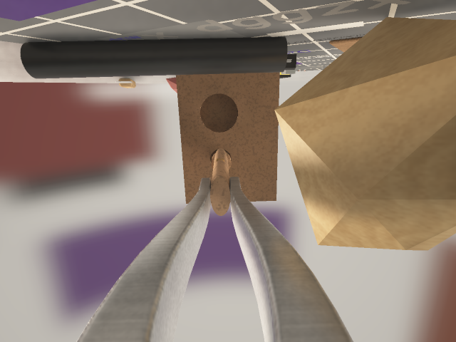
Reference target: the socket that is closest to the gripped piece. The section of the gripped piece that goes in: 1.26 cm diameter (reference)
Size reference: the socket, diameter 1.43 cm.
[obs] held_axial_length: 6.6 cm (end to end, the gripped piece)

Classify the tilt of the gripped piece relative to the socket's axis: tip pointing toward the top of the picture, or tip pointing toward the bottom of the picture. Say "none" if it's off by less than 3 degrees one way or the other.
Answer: none
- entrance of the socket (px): [220, 159]
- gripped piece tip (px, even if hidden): [221, 159]
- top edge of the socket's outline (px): [220, 149]
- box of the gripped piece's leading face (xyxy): [214, 152, 228, 165]
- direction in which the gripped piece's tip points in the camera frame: [-0.02, -0.29, 0.96]
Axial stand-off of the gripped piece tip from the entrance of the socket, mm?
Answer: Hard to tell when looking along the axis: probably 0 to 6 mm. A side view would settle it.
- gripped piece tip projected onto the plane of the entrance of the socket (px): [221, 158]
